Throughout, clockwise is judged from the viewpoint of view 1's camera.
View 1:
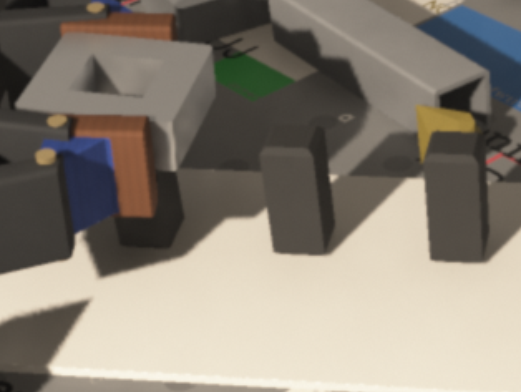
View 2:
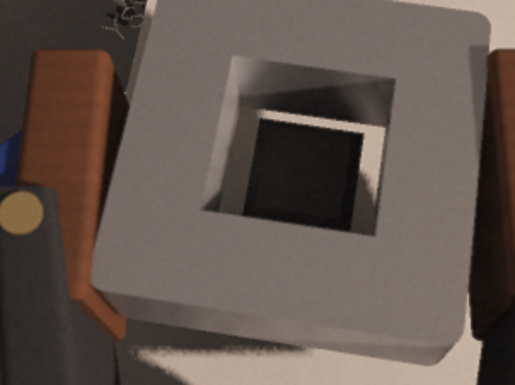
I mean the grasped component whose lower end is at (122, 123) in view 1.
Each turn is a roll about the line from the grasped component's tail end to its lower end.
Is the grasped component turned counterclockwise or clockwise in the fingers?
clockwise

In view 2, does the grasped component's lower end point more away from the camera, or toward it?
away
